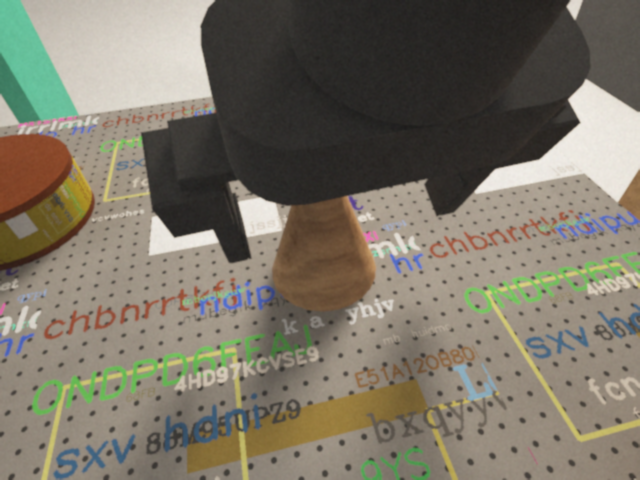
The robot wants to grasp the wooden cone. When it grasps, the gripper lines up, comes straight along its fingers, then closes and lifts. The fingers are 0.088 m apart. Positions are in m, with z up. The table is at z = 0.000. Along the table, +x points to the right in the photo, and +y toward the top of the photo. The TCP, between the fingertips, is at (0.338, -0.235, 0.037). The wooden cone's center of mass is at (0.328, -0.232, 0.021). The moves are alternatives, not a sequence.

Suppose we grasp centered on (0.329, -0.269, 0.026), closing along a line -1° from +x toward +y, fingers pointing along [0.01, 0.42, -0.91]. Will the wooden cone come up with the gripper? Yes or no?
No

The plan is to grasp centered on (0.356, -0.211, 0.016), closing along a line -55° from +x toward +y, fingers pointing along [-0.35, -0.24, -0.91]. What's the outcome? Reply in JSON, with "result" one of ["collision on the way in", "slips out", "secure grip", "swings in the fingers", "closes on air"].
{"result": "closes on air"}

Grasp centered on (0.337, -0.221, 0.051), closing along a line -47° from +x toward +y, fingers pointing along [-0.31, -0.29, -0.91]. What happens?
A finger catches its edge, and pushes it aside.

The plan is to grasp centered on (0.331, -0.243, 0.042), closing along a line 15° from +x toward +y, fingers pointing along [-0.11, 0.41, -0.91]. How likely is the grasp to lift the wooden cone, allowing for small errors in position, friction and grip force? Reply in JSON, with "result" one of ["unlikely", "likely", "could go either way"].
{"result": "could go either way"}
